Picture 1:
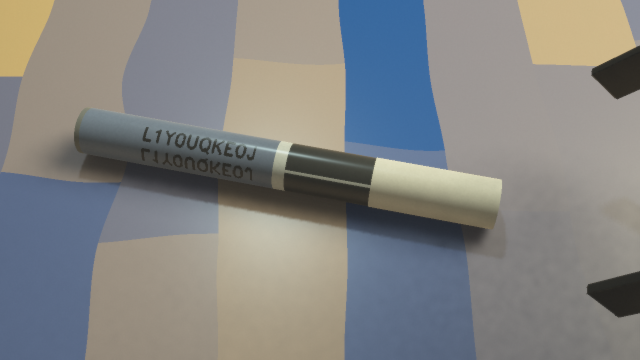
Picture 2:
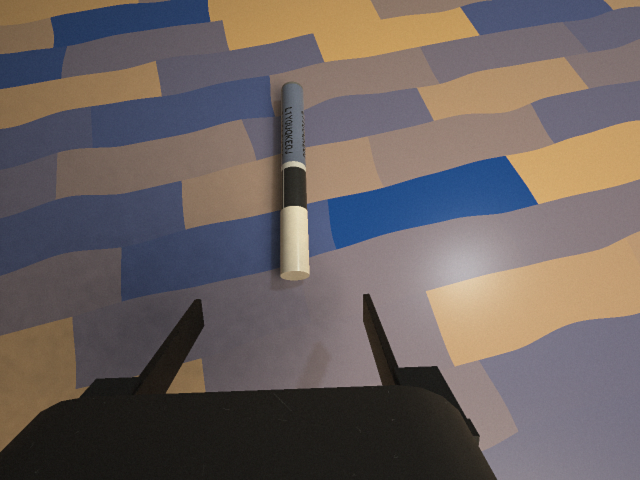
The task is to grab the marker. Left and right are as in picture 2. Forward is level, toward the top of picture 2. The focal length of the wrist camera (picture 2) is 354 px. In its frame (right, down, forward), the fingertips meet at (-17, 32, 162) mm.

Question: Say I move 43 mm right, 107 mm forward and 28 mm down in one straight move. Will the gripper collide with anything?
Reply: Yes

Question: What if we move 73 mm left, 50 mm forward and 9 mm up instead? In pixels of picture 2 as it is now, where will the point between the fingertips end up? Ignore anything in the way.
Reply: (136, 205)

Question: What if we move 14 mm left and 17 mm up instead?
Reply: (245, 299)

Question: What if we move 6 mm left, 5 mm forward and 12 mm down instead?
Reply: (273, 304)

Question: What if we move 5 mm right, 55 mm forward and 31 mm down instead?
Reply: (299, 231)
